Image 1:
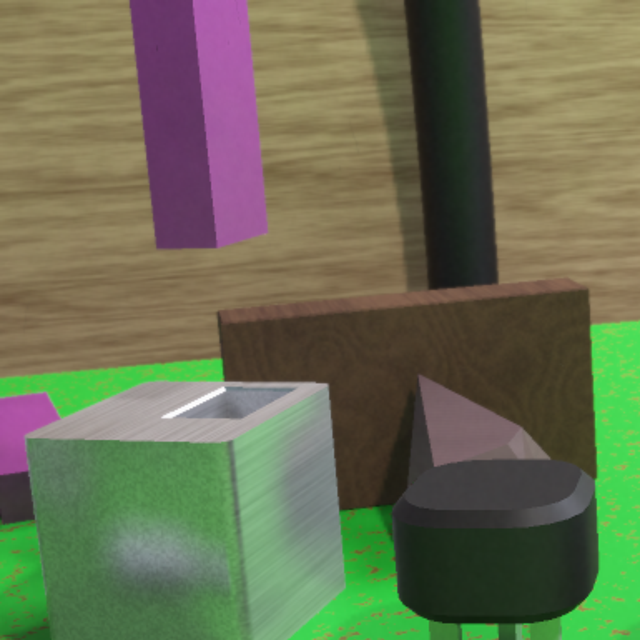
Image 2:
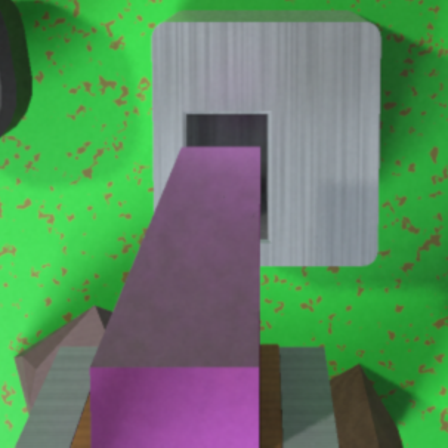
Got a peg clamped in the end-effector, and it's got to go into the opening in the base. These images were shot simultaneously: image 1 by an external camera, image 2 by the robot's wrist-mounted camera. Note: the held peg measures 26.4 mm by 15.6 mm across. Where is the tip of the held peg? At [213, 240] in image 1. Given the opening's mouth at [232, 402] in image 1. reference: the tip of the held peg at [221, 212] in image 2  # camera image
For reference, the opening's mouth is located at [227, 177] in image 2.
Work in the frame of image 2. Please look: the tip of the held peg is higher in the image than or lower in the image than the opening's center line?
higher
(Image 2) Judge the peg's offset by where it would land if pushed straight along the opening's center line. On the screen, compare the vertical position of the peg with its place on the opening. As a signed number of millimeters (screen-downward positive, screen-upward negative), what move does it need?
+1.0 mm
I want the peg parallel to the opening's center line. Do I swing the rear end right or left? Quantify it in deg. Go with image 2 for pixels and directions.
0 degrees
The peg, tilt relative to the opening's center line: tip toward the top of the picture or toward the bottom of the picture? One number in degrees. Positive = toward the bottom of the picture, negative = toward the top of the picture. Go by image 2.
0
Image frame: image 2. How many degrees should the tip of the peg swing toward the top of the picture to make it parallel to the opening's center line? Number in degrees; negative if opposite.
0
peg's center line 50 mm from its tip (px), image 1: [191, 23]
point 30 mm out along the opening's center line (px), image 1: [219, 279]
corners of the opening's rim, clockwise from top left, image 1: [166, 416], [225, 387], [294, 388], [239, 418]
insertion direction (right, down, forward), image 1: [0.05, 0.97, 0.23]
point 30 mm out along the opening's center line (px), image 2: [222, 206]
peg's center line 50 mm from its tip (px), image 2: [209, 288]
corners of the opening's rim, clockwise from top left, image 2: [185, 114], [268, 114], [268, 240], [186, 240]
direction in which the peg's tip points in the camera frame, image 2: [0.00, -0.13, 0.99]
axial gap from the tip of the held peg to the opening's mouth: 0.0396 m
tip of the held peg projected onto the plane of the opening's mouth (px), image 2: [227, 173]
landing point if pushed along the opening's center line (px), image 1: [230, 403]
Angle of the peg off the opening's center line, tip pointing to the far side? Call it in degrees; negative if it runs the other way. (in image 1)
0
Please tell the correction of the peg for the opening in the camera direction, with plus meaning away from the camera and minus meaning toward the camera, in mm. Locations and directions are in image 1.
+0.9 mm
